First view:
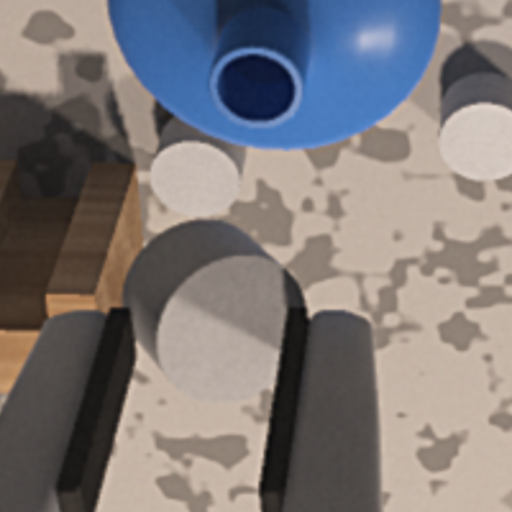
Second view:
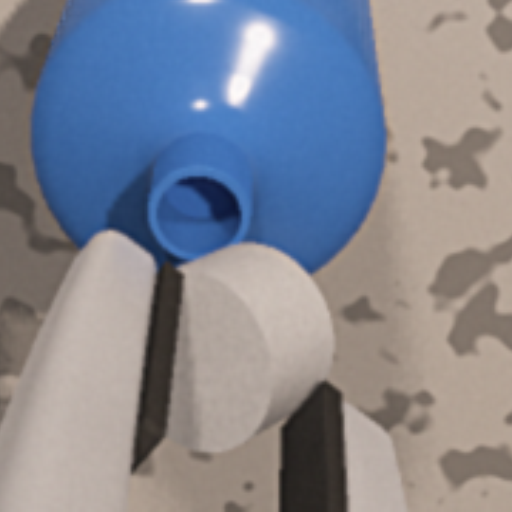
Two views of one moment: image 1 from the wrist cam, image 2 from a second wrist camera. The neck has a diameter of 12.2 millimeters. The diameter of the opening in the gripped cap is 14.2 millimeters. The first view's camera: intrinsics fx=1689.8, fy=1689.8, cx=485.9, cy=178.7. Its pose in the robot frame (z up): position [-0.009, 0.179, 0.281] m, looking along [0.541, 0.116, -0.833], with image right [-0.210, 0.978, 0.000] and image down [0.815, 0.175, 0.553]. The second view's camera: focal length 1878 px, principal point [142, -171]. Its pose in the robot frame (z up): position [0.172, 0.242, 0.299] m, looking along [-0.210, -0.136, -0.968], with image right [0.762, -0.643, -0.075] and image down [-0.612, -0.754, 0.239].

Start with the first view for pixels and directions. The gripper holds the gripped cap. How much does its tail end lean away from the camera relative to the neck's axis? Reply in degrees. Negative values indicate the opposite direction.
-20

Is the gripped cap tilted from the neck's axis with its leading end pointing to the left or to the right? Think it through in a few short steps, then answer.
Leading end at [194, 289]
10 mm back along its center line: [227, 323]
If it were straight, that would be at [180, 345]
The difference has a component of 40.2 px to the right
At about 9.36 px/mm, that's 40.2 / 9.36 = 4.3 mm
Its tail end leans asin(4.3 / 10) = 25° that way, so its leading end points to the left
So: Left

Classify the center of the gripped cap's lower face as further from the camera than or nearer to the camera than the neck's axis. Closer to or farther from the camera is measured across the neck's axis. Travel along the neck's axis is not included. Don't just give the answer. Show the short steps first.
The first view: leading end at [194, 289], neck at [256, 88]
The second view: leading end at [259, 328], neck at [199, 215]
Let g be the gap along the axis, d the offset away from the first view's camera, and s the offset to the right in the first view
s ≈ -1.8 mm
In the first view it looks 23.6 mm out along the axis: 0.52 g + 0.85 d + 0.01 s = 23.6
In the second view it looks 10.3 mm out along the axis: 0.43 g - 0.6 d - 0.67 s = 10.3
Solving: g = 32.3 mm, d = 8.0 mm
So: Further
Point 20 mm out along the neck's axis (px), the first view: [236, 175]
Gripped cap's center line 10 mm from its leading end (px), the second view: [205, 355]
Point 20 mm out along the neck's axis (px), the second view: [190, 297]
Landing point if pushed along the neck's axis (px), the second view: [263, 190]
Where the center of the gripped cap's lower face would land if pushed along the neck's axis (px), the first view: [230, 137]

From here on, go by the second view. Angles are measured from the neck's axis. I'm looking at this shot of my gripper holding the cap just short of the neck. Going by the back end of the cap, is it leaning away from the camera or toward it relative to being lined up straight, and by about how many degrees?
Toward the camera, 9°

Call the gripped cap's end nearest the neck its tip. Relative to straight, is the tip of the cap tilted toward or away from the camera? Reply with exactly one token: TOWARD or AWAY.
AWAY
